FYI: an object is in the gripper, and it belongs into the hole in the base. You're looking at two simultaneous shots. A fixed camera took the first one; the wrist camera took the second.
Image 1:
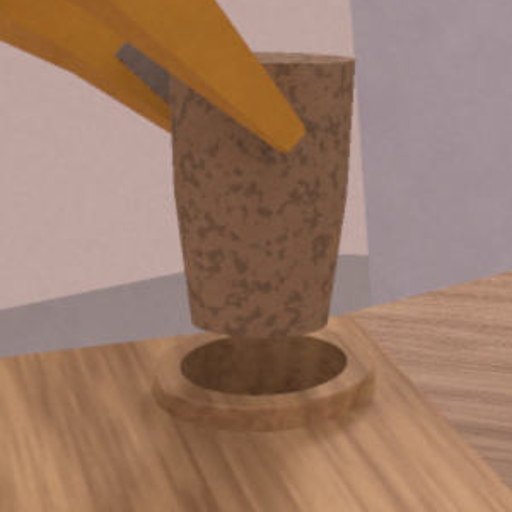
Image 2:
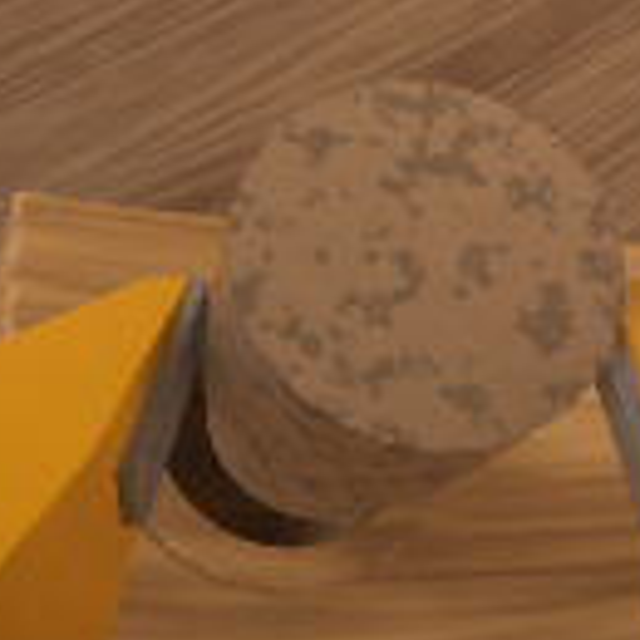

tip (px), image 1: (259, 321)
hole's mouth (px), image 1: (263, 362)
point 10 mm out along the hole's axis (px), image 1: (261, 303)
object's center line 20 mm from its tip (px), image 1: (260, 194)
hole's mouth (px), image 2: (284, 421)
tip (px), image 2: (317, 414)
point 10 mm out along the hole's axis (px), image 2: (314, 402)
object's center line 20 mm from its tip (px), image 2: (365, 350)
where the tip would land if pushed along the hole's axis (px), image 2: (295, 427)
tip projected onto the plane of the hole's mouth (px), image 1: (261, 365)

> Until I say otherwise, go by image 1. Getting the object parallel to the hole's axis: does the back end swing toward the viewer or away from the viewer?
toward

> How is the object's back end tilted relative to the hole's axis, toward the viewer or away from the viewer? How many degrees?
away, 7 degrees

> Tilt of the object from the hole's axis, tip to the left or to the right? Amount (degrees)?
left, 3 degrees
